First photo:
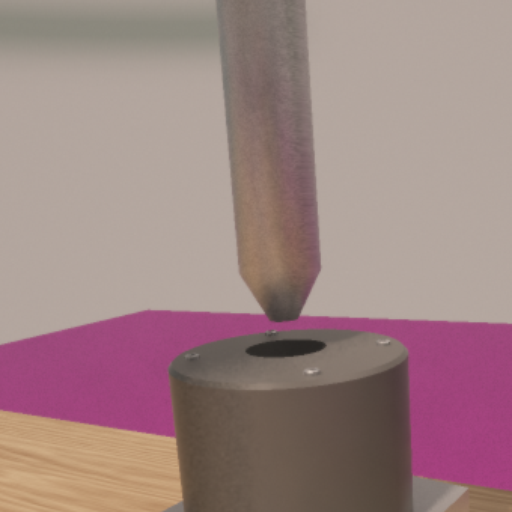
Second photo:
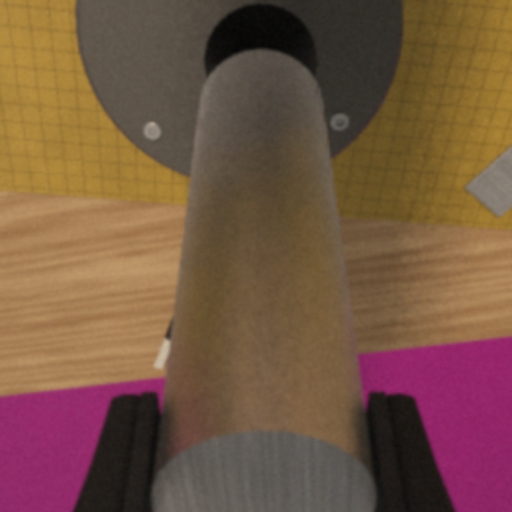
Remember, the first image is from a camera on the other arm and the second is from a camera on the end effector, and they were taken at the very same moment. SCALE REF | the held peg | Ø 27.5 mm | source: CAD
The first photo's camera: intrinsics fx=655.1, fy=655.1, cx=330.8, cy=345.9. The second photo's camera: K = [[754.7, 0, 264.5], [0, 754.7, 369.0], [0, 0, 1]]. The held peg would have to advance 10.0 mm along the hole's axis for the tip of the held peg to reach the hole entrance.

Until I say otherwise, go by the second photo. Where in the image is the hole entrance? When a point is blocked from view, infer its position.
[260, 62]

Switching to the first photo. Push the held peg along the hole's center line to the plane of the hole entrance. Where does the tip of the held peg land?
[286, 347]

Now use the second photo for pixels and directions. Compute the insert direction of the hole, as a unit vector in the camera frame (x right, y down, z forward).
[-0.01, -0.70, 0.71]

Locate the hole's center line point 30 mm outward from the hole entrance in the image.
[261, 119]

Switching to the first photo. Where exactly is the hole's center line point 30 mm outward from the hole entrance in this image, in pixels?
[279, 260]

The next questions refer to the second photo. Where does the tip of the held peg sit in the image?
[260, 80]

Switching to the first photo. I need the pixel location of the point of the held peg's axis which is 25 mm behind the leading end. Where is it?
[278, 245]

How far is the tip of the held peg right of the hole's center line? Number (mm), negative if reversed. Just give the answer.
0.0

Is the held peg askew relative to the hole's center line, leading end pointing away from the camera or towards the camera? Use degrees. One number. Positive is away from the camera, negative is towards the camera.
0

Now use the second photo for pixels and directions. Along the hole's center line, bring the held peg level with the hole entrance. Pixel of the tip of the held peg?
[260, 62]

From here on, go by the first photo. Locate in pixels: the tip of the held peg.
[283, 319]

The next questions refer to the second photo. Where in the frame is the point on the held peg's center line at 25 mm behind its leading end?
[261, 130]

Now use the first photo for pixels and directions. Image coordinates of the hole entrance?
[286, 347]

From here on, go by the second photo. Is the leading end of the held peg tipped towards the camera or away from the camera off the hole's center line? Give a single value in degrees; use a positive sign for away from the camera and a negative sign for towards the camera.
0
